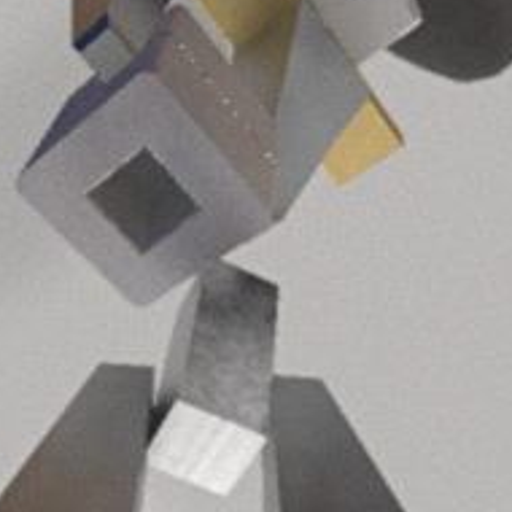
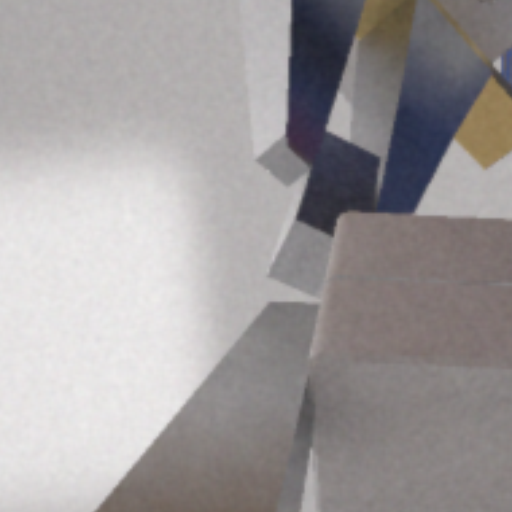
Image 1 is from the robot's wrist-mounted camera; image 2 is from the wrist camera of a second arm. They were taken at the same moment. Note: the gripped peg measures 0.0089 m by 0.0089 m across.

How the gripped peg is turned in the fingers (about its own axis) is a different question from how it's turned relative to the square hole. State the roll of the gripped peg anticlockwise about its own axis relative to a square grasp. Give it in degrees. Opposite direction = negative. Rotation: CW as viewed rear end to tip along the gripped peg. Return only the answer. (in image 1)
-20.5
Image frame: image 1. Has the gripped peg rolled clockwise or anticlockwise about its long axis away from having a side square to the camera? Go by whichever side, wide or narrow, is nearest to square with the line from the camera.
Clockwise
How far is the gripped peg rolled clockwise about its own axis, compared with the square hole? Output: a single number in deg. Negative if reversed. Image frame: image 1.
-25.6
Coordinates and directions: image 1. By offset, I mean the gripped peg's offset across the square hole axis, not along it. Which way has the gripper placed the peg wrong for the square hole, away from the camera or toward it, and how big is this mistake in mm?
Away from the camera, 7.3 mm.
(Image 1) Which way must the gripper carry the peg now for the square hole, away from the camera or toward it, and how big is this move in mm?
Toward the camera, 7.3 mm.
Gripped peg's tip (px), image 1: (227, 298)
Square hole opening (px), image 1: (143, 202)
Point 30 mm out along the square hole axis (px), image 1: (82, 376)
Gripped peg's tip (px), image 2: (315, 263)
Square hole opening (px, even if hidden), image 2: (431, 297)
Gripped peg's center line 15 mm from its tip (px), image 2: (331, 201)
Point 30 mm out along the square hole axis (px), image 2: (433, 178)
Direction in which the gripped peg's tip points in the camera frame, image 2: [-0.02, 0.58, -0.81]
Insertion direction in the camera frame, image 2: [-0.01, 0.58, -0.81]
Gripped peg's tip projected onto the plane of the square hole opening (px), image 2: (310, 281)
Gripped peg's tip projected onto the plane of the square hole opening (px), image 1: (230, 280)
